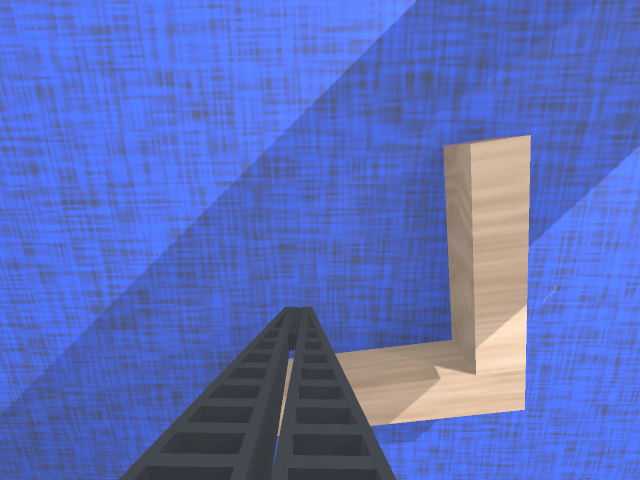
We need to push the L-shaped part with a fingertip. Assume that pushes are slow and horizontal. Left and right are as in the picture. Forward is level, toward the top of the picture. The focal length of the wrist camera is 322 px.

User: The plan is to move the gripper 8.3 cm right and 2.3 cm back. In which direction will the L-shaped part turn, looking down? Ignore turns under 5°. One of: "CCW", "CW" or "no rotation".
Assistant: no rotation

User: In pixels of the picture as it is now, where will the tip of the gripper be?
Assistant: (501, 367)

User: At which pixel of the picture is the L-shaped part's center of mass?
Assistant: (411, 335)
